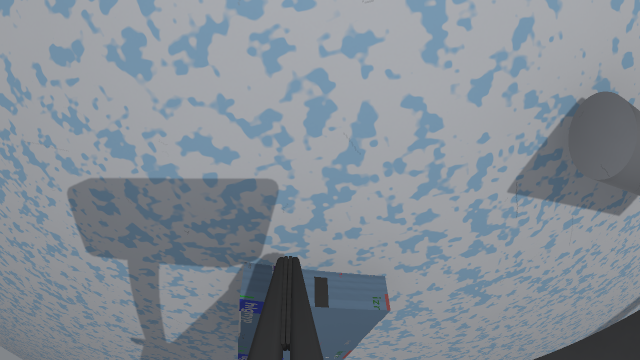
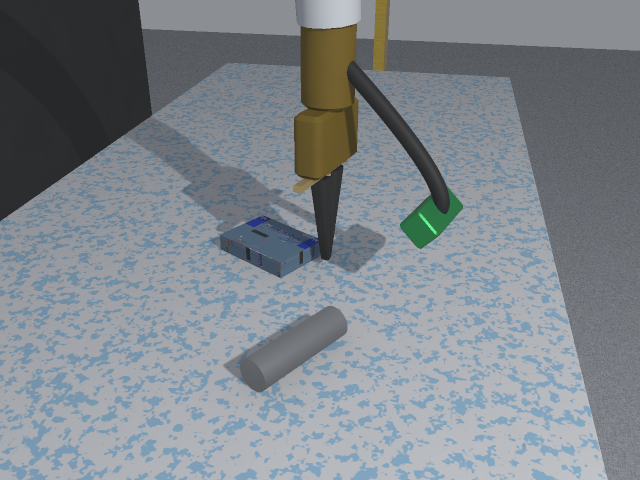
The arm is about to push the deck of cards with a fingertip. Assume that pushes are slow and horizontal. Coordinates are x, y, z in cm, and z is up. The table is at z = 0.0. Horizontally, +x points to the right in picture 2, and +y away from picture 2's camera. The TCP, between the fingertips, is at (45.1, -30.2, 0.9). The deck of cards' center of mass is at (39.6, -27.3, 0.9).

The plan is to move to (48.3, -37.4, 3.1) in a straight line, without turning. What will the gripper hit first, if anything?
Nothing
